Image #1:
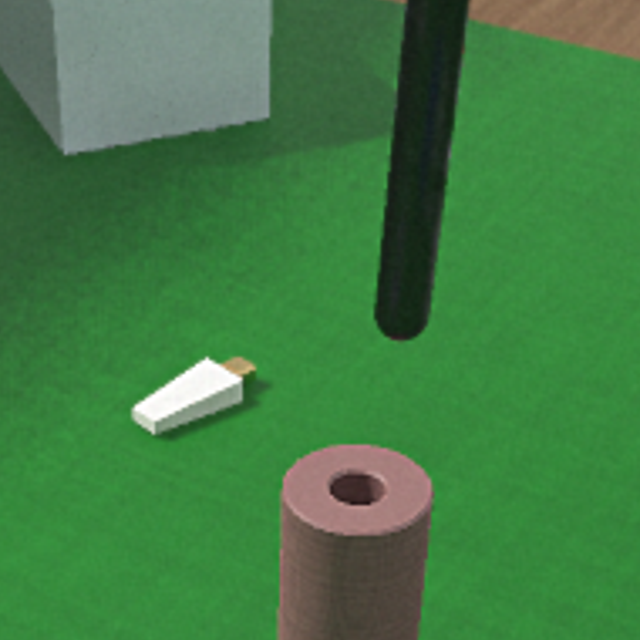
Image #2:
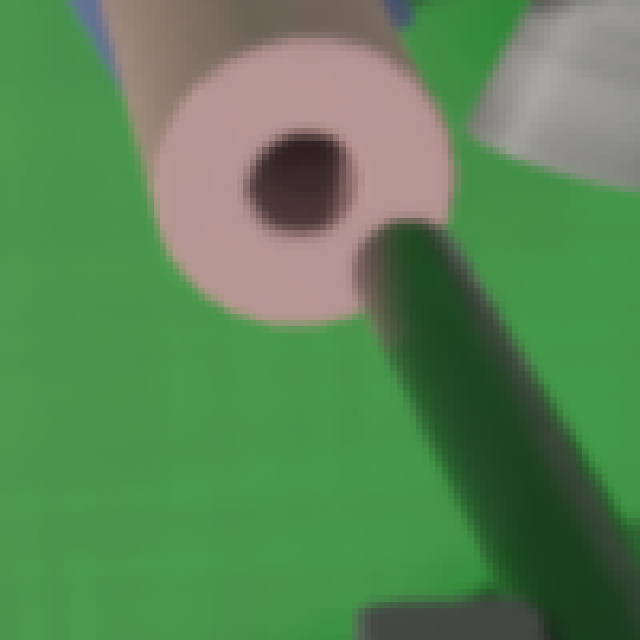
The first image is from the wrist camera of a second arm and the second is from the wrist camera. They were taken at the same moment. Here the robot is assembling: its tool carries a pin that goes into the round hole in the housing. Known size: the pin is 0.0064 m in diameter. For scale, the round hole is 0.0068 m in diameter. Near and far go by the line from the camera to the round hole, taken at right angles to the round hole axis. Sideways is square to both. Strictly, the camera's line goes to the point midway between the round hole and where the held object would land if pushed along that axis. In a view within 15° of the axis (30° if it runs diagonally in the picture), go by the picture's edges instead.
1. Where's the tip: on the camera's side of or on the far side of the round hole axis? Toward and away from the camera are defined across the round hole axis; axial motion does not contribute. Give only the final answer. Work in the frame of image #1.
Far side
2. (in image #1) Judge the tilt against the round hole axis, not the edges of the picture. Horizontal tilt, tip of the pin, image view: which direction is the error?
Left
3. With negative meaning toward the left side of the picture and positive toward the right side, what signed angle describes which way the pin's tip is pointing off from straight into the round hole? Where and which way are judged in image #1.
-2°
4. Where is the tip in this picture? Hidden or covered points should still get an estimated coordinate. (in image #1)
(399, 337)
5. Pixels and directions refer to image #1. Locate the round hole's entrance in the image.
(358, 486)
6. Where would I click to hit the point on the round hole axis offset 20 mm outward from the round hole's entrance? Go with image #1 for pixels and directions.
(367, 344)
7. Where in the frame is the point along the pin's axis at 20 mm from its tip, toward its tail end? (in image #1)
(418, 170)
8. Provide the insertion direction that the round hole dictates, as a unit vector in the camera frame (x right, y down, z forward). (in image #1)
[0.01, 0.72, 0.70]
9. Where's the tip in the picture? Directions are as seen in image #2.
(400, 256)
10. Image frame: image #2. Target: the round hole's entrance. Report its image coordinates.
(306, 185)
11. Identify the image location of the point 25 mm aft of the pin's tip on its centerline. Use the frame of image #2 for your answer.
(486, 414)
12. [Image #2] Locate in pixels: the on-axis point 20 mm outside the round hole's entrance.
(351, 300)
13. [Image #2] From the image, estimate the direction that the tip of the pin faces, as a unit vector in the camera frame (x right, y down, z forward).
[-0.01, -0.35, 0.94]
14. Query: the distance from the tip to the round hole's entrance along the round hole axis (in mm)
20
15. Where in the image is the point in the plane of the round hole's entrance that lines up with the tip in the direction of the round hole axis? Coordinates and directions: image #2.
(348, 142)
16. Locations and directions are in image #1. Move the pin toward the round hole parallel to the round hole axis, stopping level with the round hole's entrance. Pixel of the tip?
(387, 482)
